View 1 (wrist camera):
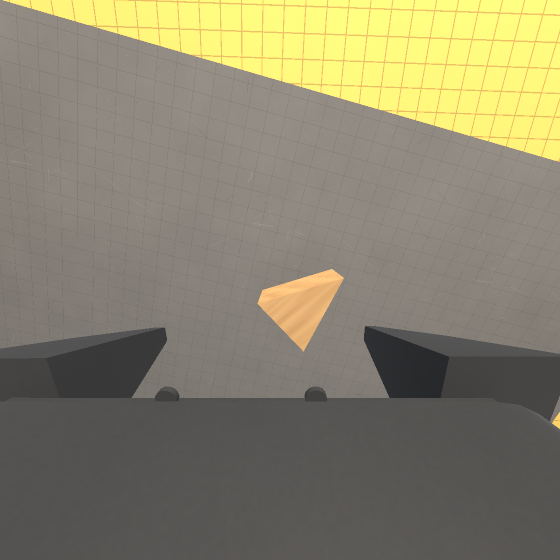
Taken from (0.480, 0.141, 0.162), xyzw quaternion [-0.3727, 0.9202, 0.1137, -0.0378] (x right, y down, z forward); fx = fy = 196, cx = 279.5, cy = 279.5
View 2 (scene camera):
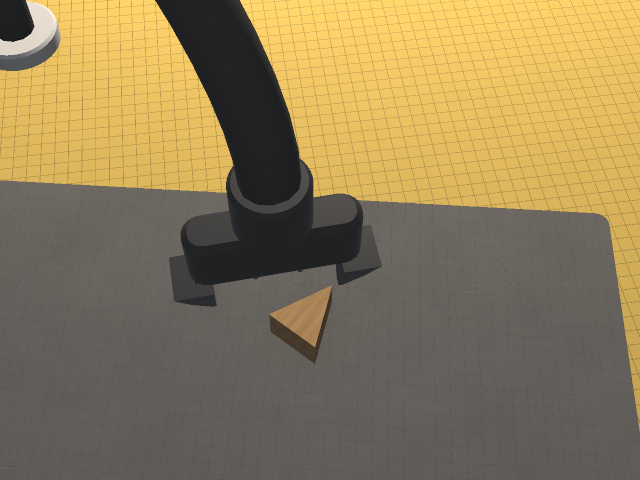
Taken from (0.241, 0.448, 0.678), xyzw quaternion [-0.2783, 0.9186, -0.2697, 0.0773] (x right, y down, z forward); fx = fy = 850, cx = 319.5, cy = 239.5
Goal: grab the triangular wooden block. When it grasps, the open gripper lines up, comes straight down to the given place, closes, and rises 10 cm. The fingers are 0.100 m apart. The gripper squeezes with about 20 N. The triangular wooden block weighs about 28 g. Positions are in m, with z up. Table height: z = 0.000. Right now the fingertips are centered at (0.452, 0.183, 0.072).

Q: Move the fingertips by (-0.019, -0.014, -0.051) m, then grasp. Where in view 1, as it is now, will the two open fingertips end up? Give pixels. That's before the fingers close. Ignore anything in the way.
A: (236, 304) and (368, 303)

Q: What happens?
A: It's held firmly, and lifts cleanly.
